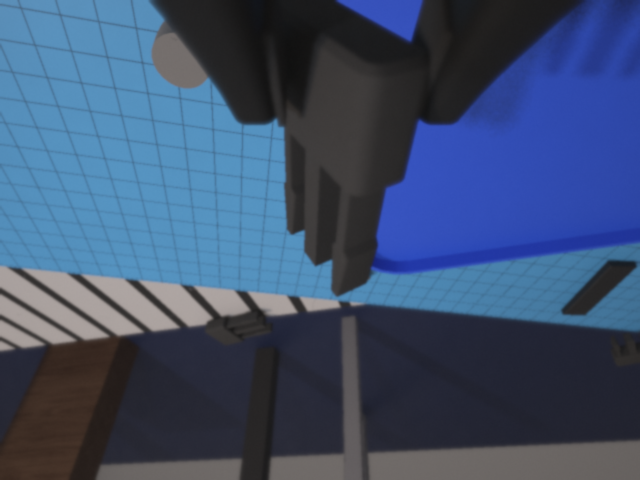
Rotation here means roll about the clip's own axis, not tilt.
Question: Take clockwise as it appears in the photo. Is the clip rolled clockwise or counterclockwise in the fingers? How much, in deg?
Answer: counterclockwise, 30°
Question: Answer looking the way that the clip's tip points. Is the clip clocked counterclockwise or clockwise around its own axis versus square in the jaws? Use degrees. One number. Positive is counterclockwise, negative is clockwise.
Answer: 30
